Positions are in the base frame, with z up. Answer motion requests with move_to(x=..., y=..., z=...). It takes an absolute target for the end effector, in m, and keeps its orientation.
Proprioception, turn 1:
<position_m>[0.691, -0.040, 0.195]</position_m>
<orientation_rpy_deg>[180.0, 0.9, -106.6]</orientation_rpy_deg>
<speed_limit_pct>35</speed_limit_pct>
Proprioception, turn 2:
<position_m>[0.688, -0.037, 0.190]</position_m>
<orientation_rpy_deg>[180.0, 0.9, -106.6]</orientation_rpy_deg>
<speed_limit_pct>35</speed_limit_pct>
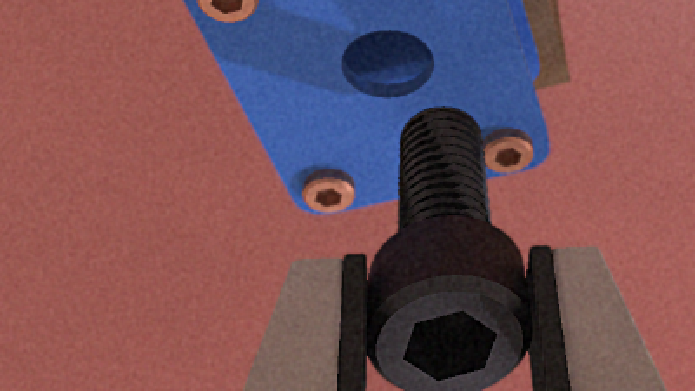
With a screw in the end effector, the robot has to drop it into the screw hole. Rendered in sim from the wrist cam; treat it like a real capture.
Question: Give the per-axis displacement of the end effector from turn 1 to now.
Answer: [-0.003, 0.003, -0.005]
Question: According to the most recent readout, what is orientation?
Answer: [180.0, 0.9, -106.6]
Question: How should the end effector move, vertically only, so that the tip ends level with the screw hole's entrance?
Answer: move_to(x=0.688, y=-0.037, z=0.181)
